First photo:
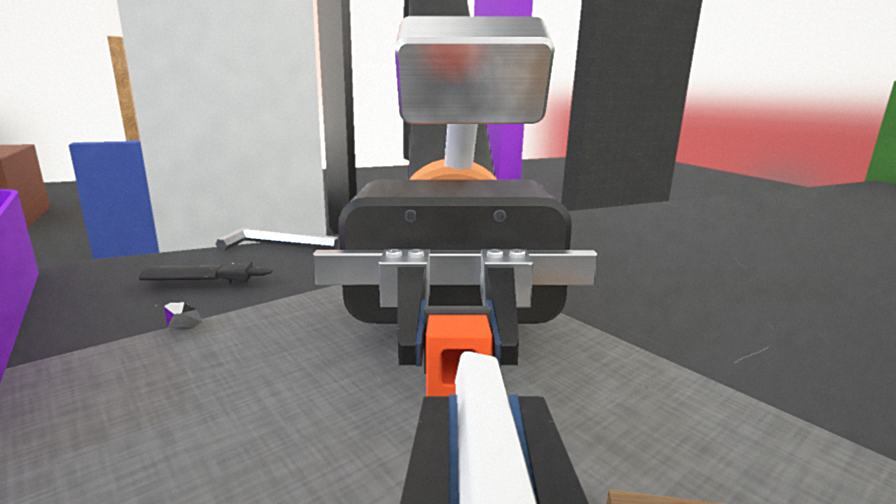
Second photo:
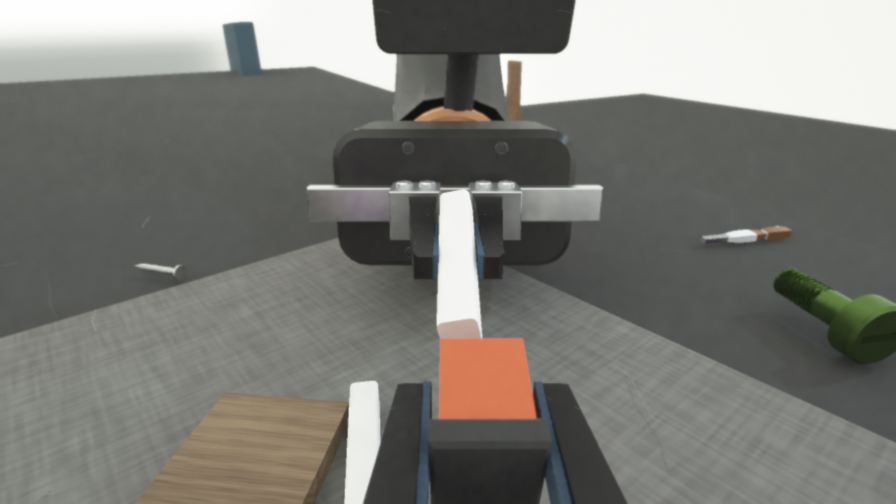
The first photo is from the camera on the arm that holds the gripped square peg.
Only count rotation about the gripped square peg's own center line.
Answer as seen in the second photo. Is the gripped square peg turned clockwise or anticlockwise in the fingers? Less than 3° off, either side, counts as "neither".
anticlockwise
